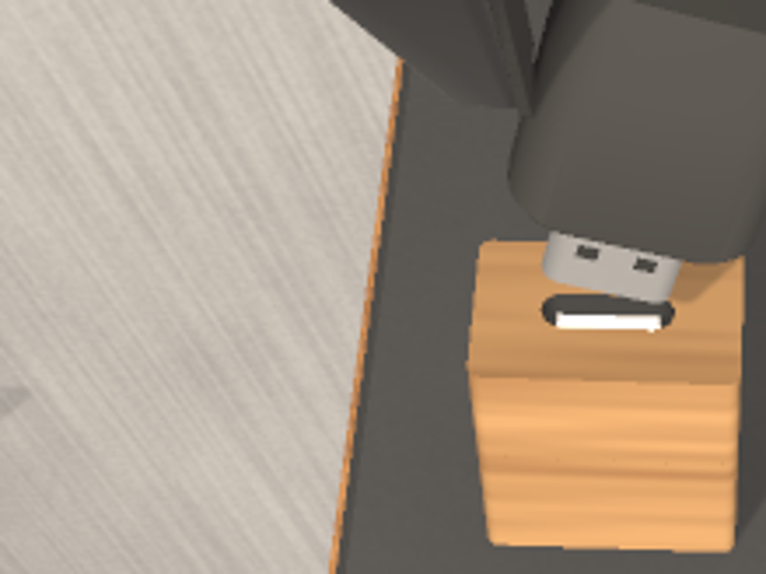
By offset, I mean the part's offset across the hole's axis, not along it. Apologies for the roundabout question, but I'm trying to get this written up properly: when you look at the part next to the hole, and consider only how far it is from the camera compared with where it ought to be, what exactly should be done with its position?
Move it farther from the camera

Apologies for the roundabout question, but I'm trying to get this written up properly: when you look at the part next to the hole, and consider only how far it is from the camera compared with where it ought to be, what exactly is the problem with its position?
It's too close to the camera

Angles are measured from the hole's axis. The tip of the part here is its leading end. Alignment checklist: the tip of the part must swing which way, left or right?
right

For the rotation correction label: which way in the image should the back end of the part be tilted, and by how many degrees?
Left, 15°
